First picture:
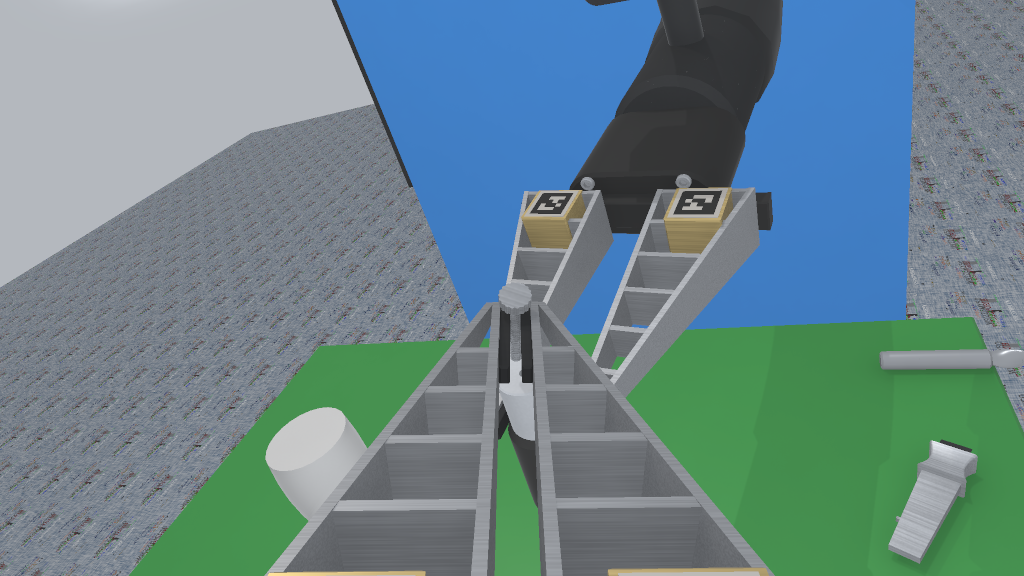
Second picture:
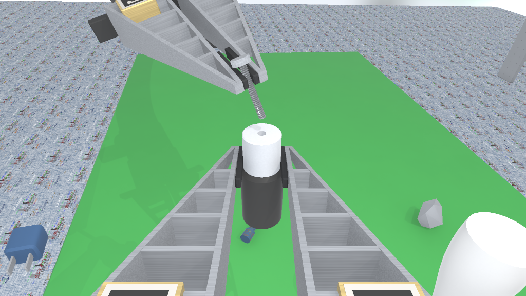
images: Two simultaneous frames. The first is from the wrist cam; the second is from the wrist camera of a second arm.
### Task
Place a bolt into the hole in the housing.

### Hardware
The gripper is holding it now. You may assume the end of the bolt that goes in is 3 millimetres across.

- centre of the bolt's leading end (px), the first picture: (516, 356)
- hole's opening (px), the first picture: (525, 372)
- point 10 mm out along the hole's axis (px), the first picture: (515, 341)
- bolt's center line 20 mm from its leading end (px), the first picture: (515, 306)
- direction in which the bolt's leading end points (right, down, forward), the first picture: [0.01, 0.63, 0.77]
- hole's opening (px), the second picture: (261, 133)
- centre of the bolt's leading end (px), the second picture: (262, 117)
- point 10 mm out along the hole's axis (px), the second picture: (261, 110)
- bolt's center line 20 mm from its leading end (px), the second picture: (243, 68)
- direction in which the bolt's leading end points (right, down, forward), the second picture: [0.34, 0.85, 0.41]
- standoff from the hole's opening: 6 mm
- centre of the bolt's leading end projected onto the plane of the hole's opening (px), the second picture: (262, 131)
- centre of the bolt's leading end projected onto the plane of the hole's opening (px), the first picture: (522, 375)
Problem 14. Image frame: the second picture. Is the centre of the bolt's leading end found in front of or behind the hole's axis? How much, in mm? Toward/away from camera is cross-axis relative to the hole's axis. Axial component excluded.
behind, 1 mm
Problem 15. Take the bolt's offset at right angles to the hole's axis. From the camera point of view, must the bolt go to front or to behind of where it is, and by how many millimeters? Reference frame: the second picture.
To front, 1 mm
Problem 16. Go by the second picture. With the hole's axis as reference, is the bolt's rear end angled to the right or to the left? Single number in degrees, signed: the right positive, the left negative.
-20
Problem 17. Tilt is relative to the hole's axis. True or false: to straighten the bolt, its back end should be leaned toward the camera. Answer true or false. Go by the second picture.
true
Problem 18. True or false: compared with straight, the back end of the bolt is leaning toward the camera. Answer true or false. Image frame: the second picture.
false
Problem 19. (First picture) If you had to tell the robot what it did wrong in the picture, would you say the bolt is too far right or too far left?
I'd say it's too far left.
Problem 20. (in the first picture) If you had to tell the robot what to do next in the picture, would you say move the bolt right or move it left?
I'd say move it right.
